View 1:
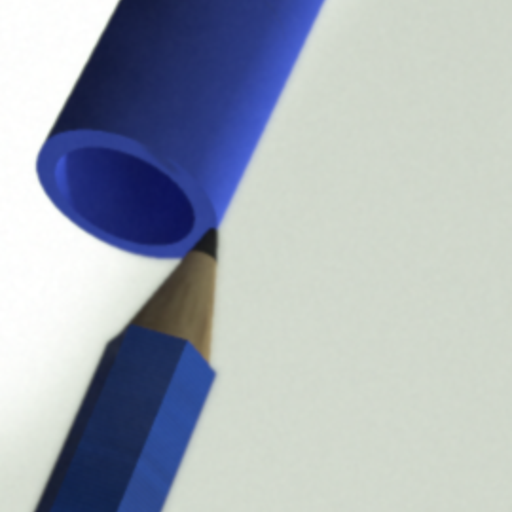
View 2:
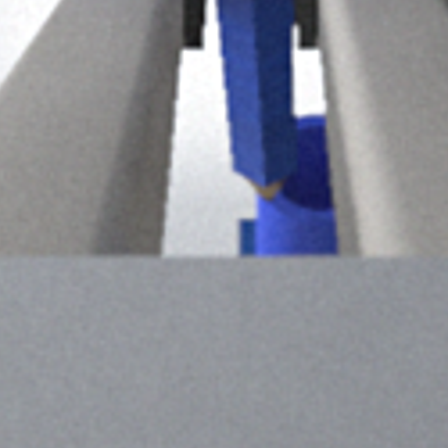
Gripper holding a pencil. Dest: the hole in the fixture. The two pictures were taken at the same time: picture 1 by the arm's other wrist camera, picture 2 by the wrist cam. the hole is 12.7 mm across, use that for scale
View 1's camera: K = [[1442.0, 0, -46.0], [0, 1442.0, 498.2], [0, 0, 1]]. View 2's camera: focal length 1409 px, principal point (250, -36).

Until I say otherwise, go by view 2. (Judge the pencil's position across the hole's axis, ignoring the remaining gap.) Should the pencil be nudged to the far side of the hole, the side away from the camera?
Yes
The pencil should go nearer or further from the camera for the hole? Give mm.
Further, 5.8 mm.
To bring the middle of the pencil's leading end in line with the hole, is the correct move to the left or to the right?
Right
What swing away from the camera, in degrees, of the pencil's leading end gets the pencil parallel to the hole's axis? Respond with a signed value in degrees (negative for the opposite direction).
0
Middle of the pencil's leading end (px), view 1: (213, 230)
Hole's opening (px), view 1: (124, 198)
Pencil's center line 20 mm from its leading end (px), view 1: (126, 441)
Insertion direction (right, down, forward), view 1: [0.43, -0.85, 0.32]
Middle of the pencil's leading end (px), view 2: (268, 199)
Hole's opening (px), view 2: (318, 167)
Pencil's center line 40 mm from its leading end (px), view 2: (256, 30)
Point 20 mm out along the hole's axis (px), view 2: (325, 90)
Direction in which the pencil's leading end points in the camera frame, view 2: [0.04, 0.59, 0.81]
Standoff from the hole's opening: 0.0015 m
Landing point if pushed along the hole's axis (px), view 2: (267, 204)
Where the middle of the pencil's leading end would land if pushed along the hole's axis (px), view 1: (220, 216)
